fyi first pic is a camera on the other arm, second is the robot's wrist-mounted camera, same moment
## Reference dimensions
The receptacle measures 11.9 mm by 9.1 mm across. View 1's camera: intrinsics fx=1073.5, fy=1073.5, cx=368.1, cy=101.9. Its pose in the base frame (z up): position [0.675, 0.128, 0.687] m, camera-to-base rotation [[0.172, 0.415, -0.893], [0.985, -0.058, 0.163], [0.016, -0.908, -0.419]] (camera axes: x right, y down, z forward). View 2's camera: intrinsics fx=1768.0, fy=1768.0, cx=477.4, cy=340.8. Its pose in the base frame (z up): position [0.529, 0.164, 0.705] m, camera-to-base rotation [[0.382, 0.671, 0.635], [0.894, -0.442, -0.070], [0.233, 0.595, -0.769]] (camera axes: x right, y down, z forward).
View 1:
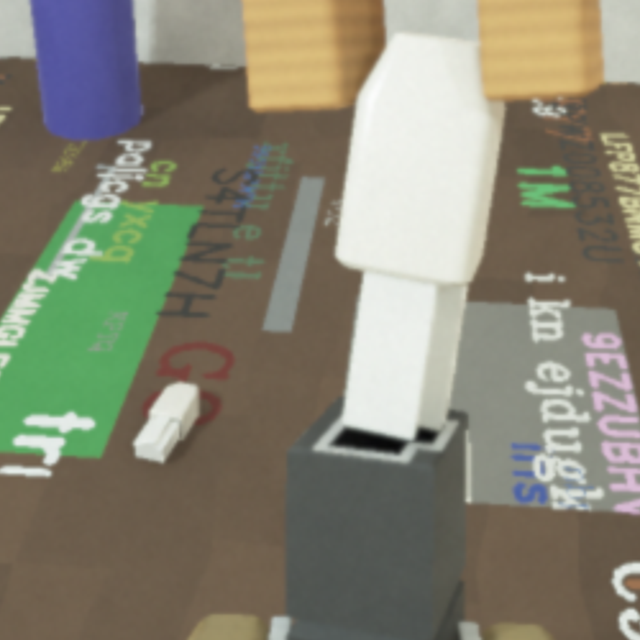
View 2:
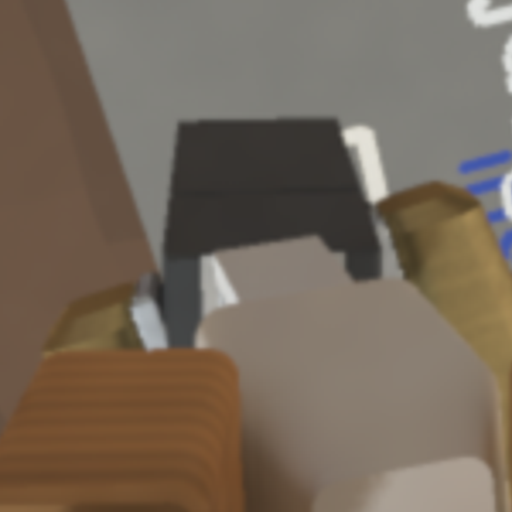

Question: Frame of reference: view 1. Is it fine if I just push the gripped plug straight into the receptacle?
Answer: No. Tilt the gripped plug's back end 7.5° to the left, pivoting on its tip. Turn it 5.6° clockwise, as seen from its back end. Move the gripped plug 1 mm to the left and 2 mm nearer to the camera. Then push it straight in.
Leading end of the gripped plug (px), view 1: (388,411)
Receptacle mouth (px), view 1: (381,427)
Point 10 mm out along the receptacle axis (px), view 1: (382,324)
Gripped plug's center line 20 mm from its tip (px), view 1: (418,209)
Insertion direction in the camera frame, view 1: [-0.01, 1.00, 0.08]
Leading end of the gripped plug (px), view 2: (276,331)
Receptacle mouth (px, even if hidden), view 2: (276,359)
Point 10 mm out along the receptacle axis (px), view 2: (281,412)
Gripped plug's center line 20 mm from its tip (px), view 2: (338,438)
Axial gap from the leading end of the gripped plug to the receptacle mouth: 1 mm
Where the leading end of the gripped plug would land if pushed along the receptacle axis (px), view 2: (275,327)
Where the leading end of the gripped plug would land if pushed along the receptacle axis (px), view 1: (388,419)
